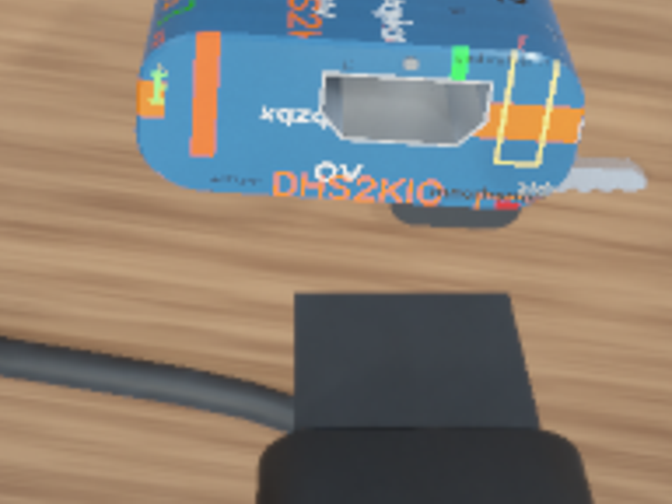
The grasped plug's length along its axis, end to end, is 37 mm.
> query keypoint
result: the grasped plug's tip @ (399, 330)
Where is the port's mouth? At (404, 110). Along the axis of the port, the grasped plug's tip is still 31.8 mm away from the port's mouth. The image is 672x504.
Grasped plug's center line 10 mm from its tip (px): (411, 429)
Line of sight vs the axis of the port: 44.5°
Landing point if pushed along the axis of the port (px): (378, 98)
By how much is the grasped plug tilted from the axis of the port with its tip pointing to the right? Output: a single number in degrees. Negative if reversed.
-1.2
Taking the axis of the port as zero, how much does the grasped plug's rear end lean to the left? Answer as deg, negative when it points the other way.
-1.2
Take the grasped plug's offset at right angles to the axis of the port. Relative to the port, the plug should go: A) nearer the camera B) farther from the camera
B
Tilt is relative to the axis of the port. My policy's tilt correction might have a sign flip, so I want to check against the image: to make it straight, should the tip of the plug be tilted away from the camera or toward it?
The tip should be tilted toward the camera.
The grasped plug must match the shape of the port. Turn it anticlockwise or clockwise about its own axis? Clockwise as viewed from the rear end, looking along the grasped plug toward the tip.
Clockwise
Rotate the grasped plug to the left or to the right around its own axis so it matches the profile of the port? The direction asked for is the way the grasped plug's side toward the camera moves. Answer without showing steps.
Right
